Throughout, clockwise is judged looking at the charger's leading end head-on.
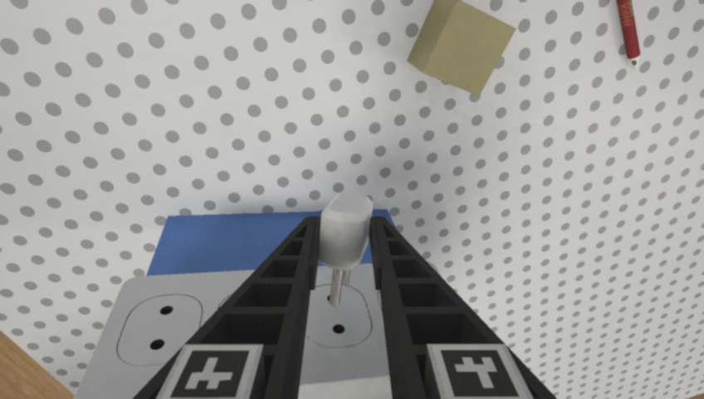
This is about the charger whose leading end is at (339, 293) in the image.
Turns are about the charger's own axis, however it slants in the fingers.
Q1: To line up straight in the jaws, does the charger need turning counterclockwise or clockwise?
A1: Clockwise
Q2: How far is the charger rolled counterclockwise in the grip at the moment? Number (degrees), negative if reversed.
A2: 12
